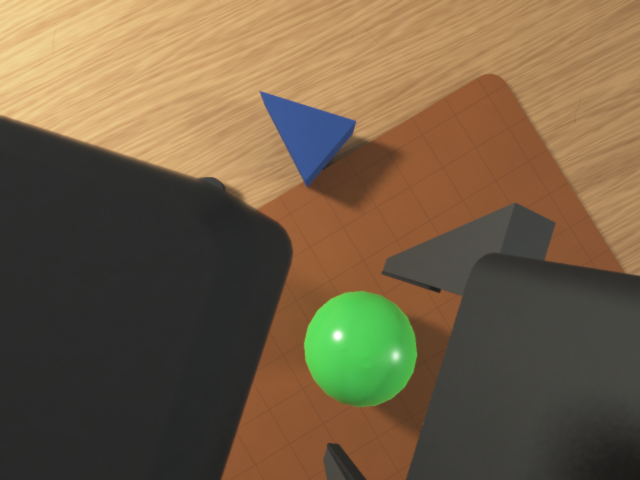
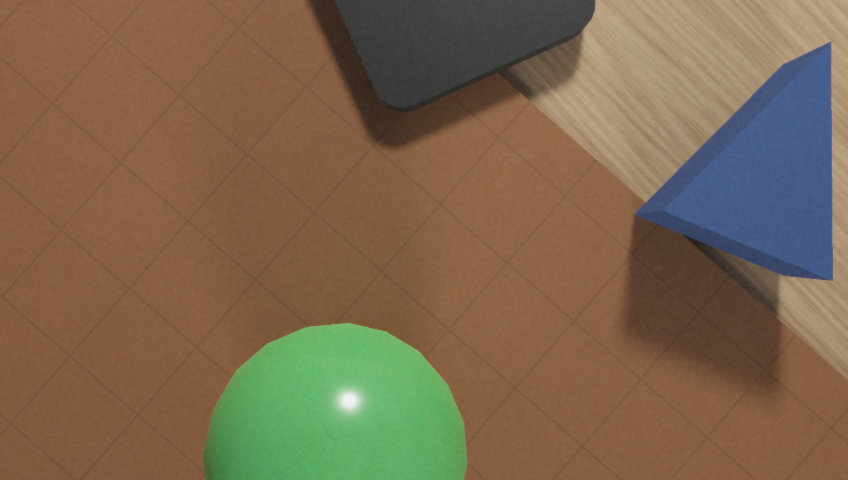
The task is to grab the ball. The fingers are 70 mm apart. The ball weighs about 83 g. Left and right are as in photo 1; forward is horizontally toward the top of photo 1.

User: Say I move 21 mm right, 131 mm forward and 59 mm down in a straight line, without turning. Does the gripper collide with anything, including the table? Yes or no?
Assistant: No
